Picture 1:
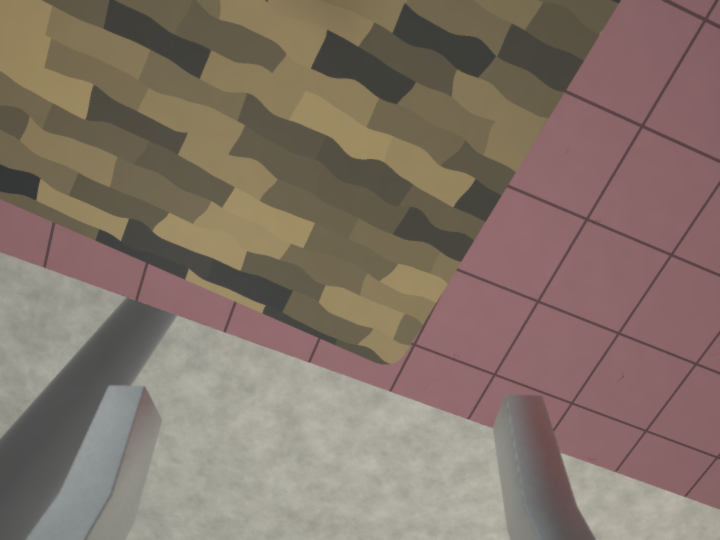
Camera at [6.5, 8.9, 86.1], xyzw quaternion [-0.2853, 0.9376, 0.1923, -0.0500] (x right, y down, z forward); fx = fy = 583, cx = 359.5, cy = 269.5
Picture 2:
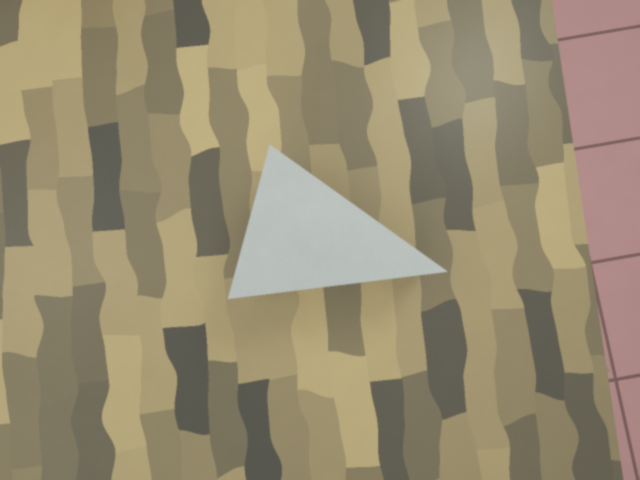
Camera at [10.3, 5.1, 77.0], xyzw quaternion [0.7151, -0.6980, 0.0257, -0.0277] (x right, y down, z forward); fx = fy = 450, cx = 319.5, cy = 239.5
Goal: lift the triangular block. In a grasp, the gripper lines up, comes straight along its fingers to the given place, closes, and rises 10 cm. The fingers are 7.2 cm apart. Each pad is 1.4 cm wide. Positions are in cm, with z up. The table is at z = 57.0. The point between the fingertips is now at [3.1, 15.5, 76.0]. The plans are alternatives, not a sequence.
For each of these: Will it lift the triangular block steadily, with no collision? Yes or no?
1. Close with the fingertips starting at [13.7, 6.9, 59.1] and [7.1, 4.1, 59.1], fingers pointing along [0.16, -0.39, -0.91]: No
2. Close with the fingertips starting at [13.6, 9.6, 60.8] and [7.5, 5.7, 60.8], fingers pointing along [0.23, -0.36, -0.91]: No
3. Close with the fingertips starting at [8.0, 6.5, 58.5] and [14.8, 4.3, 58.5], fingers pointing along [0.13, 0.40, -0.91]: Yes
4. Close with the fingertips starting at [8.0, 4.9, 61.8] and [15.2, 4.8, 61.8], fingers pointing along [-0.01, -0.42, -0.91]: No
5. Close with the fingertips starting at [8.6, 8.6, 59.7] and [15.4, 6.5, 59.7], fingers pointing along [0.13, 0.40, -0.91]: Yes
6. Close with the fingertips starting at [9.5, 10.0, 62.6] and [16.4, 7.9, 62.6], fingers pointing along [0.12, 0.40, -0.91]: No
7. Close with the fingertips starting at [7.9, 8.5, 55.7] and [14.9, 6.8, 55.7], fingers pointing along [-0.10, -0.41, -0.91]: No
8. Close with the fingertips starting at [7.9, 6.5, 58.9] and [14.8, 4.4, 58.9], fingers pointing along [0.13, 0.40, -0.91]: Yes
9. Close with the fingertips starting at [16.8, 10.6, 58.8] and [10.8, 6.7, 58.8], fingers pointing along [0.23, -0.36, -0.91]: No
